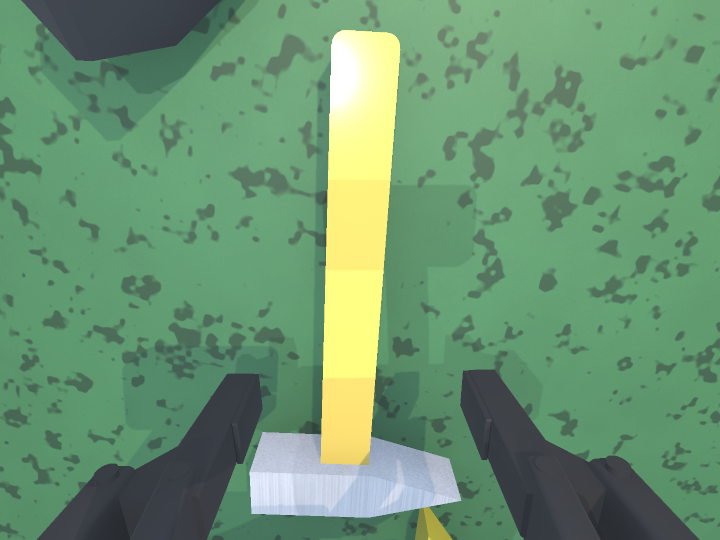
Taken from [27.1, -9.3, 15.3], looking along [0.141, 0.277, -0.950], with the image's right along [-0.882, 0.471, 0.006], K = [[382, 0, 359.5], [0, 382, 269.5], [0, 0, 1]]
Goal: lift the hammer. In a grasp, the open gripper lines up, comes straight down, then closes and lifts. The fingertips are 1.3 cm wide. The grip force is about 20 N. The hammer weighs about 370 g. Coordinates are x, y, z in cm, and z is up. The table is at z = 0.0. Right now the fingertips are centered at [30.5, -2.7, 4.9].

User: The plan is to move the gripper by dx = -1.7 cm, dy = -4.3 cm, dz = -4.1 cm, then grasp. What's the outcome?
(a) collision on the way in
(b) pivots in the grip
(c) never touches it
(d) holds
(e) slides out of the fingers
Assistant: b

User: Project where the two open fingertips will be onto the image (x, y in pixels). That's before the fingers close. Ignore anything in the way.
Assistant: [262, 225] and [429, 222]
